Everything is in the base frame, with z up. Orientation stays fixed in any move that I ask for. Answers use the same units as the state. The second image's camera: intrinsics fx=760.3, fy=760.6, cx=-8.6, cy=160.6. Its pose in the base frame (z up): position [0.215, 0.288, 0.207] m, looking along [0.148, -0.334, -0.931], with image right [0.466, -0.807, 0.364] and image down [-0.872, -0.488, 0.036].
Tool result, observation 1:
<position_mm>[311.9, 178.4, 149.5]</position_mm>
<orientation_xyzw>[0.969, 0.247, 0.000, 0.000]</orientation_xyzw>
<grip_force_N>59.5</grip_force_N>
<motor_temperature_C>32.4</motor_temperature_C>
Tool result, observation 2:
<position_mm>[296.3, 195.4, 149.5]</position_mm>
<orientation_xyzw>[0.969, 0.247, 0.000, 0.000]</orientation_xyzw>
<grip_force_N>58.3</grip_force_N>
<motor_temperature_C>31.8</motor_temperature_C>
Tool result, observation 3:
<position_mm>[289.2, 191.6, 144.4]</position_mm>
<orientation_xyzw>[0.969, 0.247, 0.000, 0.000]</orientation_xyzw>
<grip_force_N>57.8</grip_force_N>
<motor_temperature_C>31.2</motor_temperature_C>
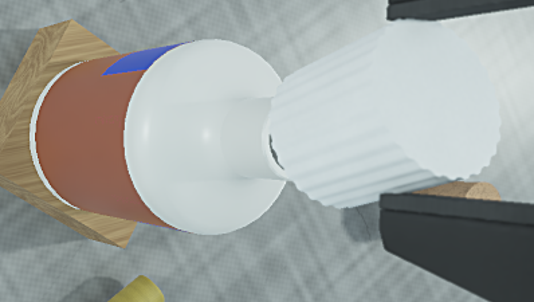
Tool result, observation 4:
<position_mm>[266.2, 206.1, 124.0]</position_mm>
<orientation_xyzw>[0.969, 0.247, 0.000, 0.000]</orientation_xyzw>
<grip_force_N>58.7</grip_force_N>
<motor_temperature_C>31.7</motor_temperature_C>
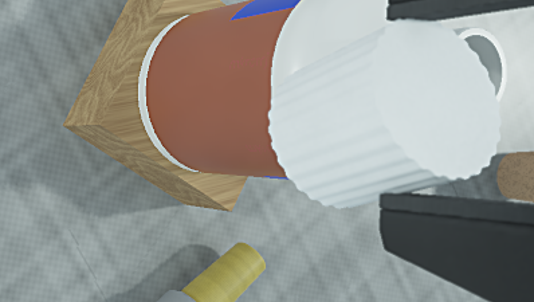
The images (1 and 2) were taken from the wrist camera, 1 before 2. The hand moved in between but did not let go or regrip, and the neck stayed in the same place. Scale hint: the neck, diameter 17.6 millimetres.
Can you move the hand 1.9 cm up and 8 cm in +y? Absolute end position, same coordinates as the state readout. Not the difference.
[266.2, 286.1, 143.0]
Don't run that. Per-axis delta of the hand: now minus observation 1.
[-45.7, 27.7, -25.5]
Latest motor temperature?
31.7 C
